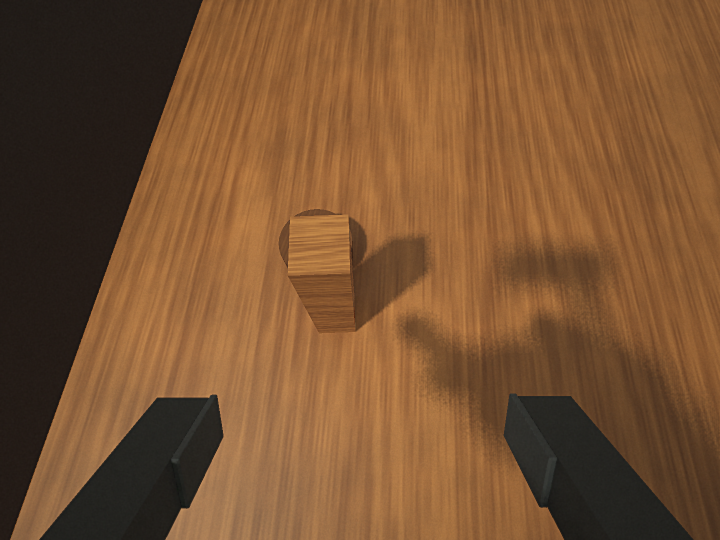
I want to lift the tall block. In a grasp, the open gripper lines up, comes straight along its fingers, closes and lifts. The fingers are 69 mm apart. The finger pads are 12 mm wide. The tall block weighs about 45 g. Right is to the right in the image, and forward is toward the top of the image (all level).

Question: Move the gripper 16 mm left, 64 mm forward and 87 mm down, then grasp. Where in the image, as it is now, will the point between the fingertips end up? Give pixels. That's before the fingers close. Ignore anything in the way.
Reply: [333, 285]

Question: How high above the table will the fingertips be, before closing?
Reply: 64 mm

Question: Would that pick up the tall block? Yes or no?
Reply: Yes
